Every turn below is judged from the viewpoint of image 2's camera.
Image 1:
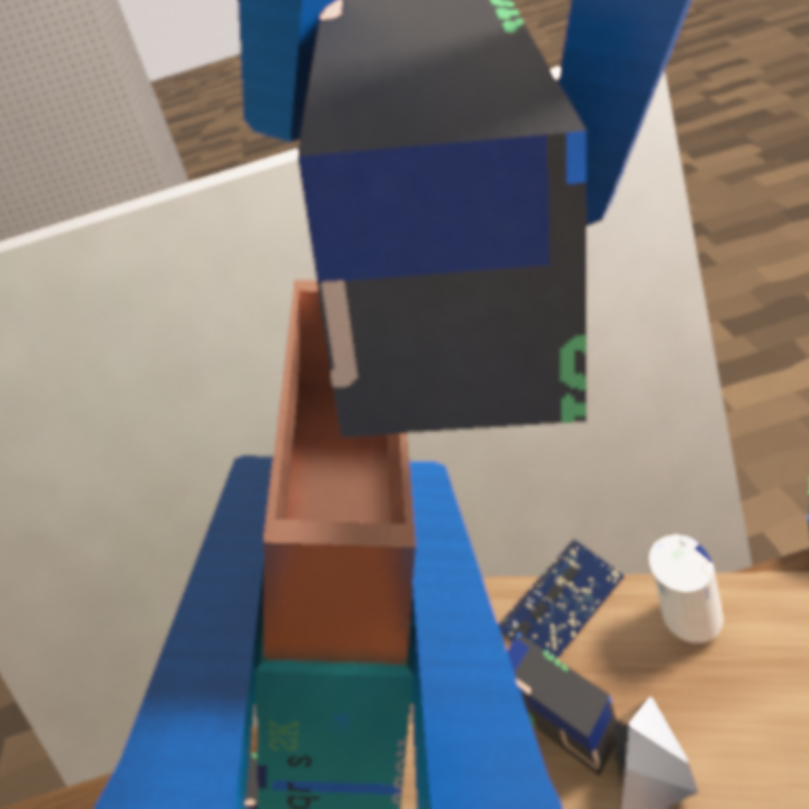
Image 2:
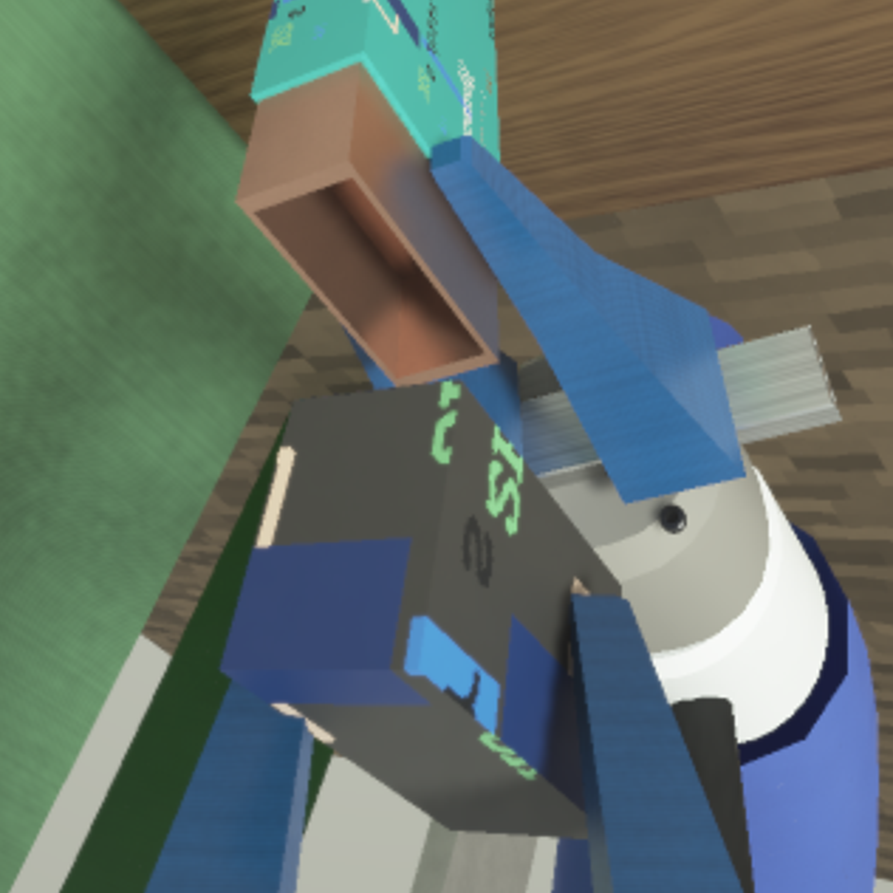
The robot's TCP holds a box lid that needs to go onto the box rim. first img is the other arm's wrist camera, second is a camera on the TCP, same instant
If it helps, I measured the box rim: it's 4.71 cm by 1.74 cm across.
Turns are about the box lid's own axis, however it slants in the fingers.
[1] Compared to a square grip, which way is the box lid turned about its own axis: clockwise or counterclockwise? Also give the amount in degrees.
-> 26° counterclockwise

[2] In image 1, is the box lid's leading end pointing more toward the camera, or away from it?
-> away

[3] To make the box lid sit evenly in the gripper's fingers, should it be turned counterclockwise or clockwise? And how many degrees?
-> 26° clockwise

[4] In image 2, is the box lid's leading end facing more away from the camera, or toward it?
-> away
